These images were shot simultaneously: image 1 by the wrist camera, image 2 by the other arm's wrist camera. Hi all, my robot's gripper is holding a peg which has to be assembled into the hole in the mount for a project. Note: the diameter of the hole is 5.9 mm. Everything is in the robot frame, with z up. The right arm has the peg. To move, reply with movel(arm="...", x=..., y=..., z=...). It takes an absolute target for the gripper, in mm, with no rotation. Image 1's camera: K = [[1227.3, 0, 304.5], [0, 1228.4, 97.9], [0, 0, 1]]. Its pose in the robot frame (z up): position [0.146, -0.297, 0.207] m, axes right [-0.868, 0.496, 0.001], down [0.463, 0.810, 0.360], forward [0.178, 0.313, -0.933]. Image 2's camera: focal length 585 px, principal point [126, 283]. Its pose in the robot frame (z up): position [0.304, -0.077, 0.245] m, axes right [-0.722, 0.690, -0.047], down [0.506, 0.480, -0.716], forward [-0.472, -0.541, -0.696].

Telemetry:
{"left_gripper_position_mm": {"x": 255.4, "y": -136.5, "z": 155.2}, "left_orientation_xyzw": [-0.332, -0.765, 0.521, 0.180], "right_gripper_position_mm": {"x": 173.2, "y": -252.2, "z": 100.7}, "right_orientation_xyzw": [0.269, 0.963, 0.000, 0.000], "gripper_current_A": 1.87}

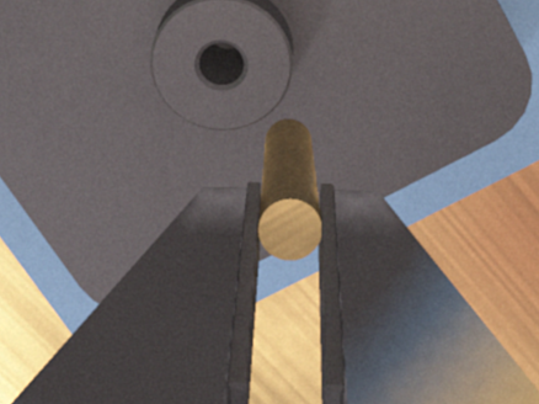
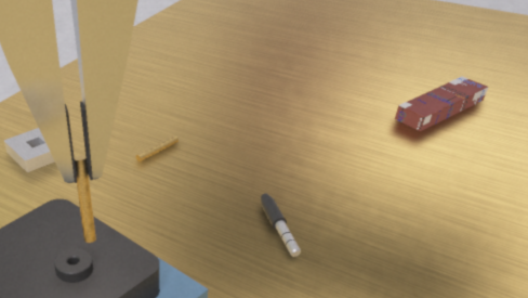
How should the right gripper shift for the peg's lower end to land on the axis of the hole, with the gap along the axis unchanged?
movel(arm="right", x=178.7, y=-260.6, z=100.7)
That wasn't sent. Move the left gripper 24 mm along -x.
movel(arm="left", x=231.4, y=-136.5, z=155.2)
